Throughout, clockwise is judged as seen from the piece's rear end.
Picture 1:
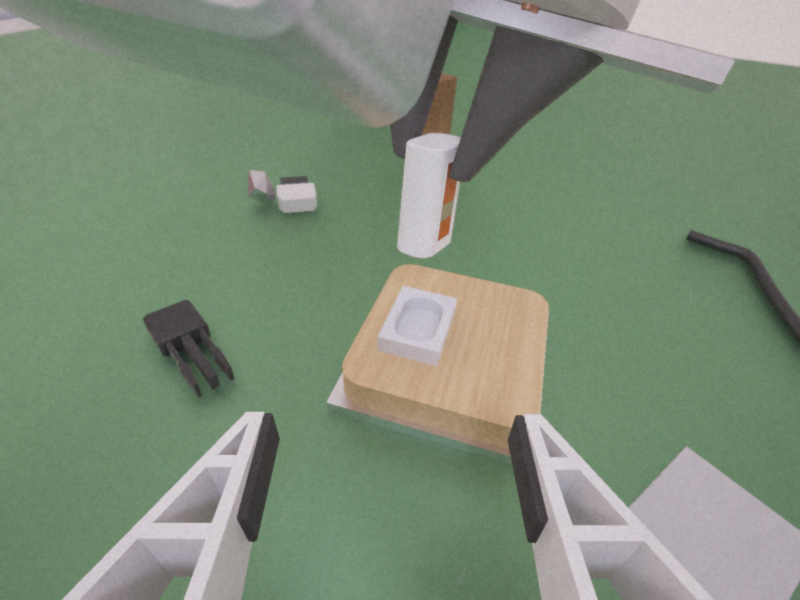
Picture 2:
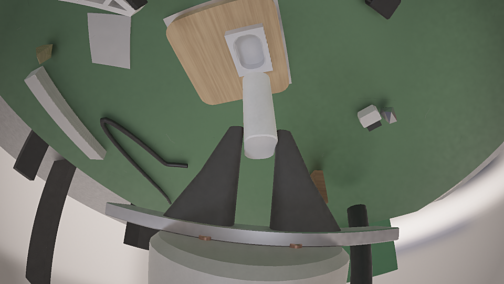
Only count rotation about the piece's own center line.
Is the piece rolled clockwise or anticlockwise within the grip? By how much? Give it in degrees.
1° clockwise
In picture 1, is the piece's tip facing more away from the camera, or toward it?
away
